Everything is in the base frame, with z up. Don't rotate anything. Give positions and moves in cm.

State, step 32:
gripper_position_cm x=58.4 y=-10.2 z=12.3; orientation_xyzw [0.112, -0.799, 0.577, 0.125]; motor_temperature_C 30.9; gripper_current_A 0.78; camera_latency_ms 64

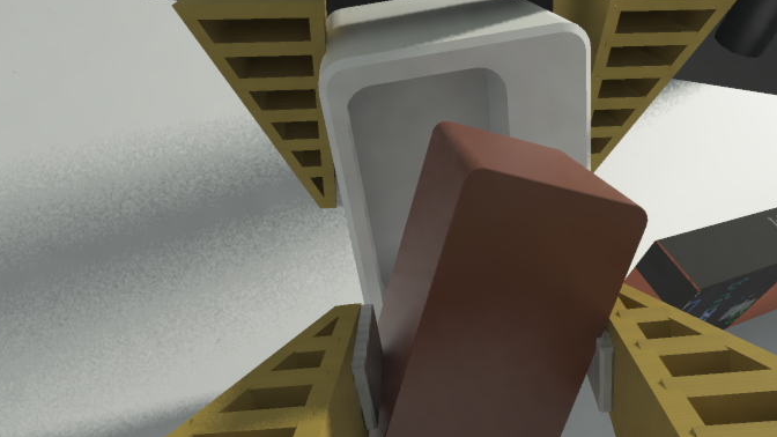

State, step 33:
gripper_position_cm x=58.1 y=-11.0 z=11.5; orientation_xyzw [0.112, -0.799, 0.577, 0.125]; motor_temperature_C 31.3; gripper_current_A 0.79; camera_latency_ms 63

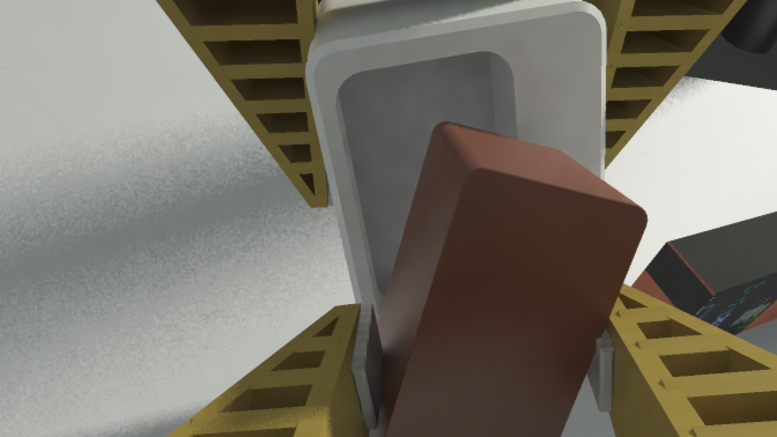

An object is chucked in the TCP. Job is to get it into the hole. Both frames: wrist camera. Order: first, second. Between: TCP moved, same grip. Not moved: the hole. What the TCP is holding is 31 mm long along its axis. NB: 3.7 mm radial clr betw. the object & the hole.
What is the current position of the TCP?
x=58.1 y=-11.0 z=11.5

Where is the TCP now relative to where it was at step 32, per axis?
x=-0.3 y=-0.8 z=-0.8
